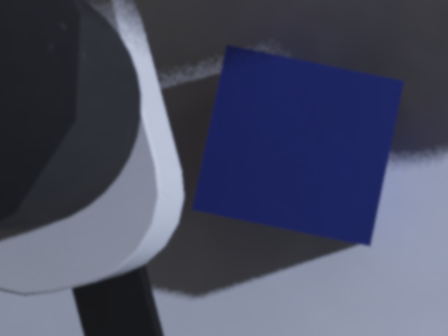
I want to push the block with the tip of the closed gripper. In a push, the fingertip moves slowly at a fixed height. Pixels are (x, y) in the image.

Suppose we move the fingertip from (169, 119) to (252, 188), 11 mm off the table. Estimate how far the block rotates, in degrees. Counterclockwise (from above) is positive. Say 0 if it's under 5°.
28
